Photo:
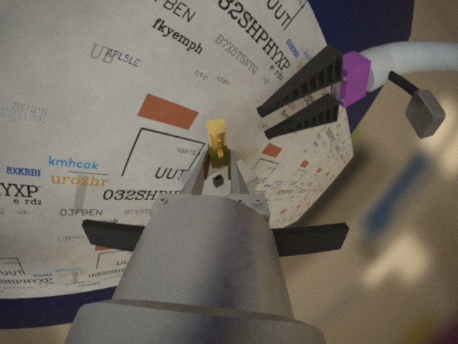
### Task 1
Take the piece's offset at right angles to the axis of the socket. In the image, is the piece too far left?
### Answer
No

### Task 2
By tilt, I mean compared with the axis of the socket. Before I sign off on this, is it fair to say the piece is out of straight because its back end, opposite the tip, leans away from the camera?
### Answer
No

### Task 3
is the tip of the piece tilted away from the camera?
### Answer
yes

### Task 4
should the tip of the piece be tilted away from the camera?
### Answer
no

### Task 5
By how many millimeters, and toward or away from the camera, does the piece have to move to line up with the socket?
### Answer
4.5 mm away from the camera.

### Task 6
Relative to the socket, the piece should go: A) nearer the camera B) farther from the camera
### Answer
B
